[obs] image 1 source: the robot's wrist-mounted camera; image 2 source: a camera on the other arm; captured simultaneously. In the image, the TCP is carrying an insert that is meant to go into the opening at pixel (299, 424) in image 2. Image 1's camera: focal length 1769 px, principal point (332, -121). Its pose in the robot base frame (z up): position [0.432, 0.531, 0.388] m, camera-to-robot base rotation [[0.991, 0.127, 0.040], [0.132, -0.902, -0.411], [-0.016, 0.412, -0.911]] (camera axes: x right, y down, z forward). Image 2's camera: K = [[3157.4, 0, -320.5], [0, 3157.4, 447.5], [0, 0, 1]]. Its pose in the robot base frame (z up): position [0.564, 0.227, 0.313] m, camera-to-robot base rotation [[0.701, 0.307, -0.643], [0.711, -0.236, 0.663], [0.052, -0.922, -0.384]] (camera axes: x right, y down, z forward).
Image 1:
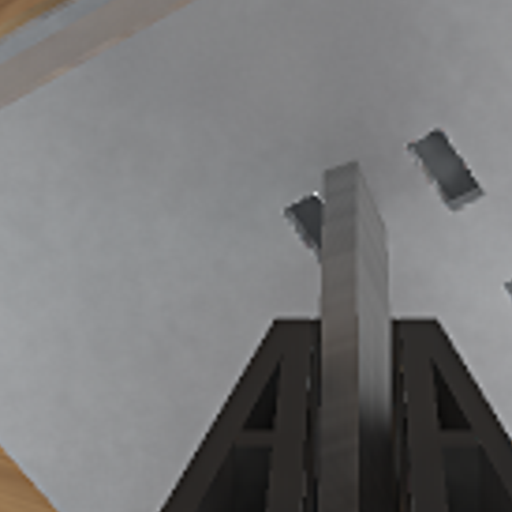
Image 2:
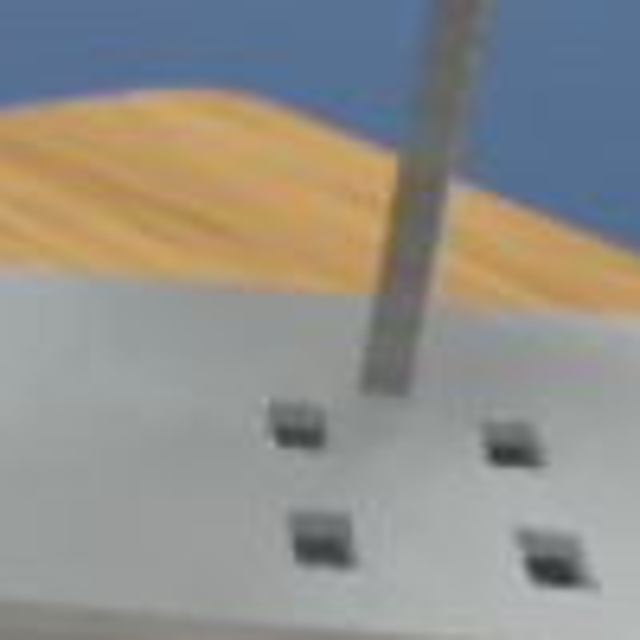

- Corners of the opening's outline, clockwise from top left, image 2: (266, 398), (322, 403), (333, 450), (275, 445)
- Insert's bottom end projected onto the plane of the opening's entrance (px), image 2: (382, 413)
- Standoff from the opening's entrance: 2.8 mm
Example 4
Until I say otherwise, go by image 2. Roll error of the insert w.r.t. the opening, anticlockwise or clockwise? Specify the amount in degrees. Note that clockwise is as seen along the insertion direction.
10.8 deg clockwise
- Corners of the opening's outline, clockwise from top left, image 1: (282, 211), (315, 194), (362, 257), (329, 274)
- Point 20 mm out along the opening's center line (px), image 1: (318, 355)
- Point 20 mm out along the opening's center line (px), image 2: (334, 167)
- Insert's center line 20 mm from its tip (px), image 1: (356, 310)
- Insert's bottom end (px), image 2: (387, 378)
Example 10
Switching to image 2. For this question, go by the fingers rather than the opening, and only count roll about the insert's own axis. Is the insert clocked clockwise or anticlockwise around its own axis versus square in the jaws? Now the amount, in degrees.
20.6 deg anticlockwise
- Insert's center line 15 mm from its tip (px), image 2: (422, 186)
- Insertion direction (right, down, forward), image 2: [-0.05, 0.92, 0.38]
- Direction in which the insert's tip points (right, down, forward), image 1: [0.01, -0.36, 0.93]
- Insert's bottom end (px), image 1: (355, 200)
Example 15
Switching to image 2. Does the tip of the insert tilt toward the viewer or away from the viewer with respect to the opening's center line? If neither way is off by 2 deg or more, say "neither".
Toward
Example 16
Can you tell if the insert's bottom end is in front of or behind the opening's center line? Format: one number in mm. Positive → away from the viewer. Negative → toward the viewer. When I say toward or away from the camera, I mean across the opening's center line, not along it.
+4.5
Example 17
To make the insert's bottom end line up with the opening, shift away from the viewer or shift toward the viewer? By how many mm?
4.5 mm toward
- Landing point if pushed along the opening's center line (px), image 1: (355, 185)
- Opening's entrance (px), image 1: (322, 234)
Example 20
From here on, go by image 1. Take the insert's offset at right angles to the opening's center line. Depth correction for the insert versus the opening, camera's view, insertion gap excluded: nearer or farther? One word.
farther
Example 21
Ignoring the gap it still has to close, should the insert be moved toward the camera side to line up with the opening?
No
